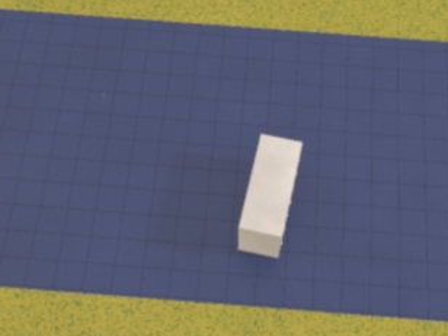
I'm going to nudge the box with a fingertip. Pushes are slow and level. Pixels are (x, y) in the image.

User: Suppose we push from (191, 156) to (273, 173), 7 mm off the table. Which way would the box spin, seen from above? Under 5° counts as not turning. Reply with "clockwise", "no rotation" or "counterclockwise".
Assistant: clockwise
